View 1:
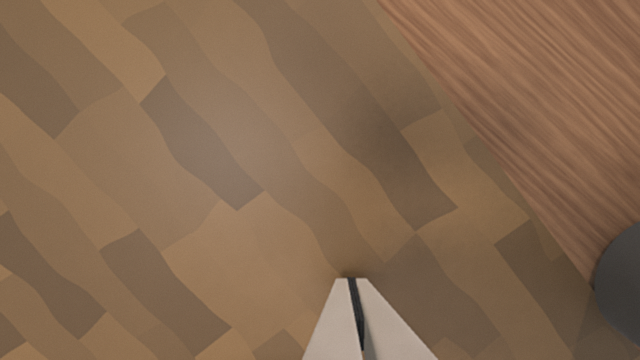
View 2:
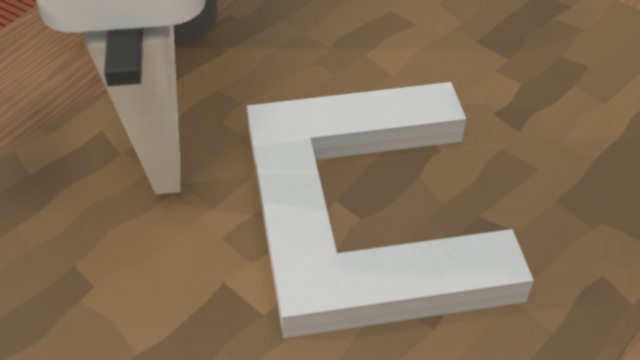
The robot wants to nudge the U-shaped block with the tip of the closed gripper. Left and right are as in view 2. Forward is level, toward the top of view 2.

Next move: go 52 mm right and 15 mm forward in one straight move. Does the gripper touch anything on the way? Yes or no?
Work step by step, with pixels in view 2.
Path of the gripper's tip: (168, 184) to (298, 158)
Height above the table: 5 mm to 5 mm
After 31 mm, a finger hits the U-shaped block at (254, 142).
Answer: Yes
